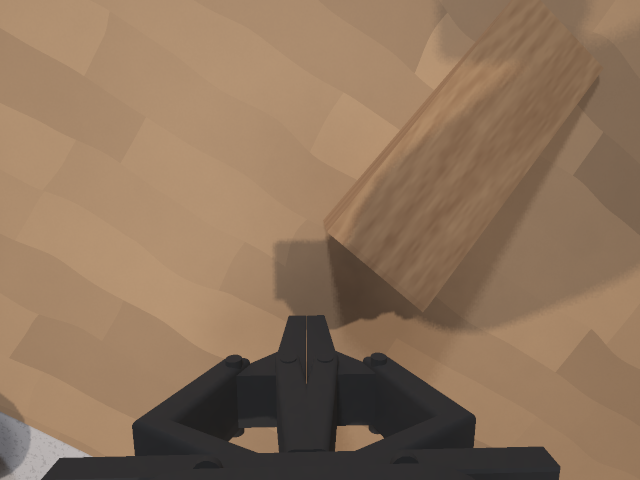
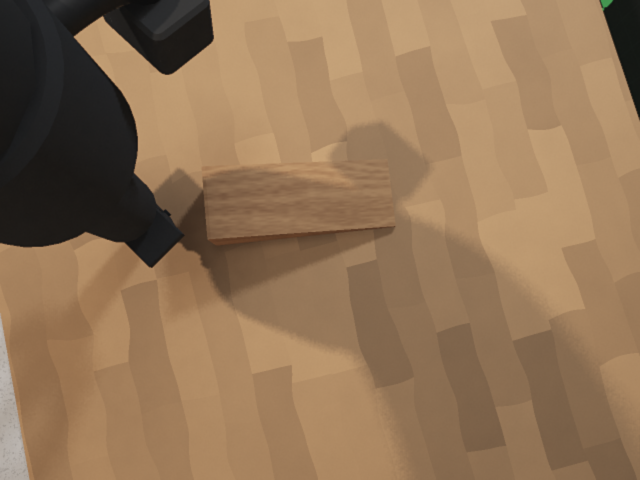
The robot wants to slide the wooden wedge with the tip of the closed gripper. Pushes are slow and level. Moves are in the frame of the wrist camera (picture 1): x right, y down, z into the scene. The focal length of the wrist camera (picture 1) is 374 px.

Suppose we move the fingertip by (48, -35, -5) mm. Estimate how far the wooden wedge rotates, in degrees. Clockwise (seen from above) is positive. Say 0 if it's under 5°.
-15

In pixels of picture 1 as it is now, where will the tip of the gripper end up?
(434, 244)

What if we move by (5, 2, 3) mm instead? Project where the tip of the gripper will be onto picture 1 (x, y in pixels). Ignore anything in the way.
(320, 338)

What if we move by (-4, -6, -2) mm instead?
(295, 321)

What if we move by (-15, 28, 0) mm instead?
(267, 405)
